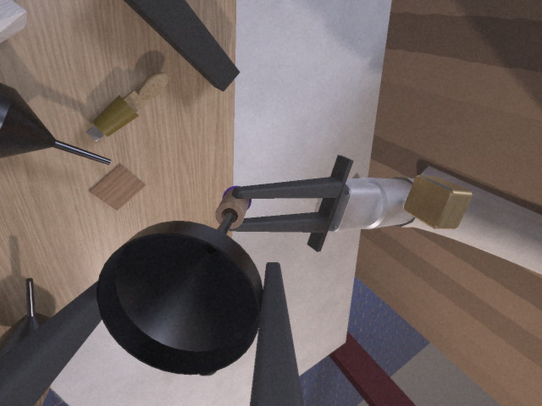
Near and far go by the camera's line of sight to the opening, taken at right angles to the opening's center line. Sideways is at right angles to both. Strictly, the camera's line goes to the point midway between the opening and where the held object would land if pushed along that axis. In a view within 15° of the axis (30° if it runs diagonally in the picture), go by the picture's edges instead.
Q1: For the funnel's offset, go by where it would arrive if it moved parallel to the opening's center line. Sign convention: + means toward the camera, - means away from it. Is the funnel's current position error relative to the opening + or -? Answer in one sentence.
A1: The error is +.
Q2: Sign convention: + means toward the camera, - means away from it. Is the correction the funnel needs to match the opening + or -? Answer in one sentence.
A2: The correction is -.
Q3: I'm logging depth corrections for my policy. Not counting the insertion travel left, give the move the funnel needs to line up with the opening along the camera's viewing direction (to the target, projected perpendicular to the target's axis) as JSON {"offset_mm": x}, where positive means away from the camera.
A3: {"offset_mm": 4.8}
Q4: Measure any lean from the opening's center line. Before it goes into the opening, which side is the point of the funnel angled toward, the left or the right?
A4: It's angled toward the right.
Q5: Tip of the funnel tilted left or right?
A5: Right
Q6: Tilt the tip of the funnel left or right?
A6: Left
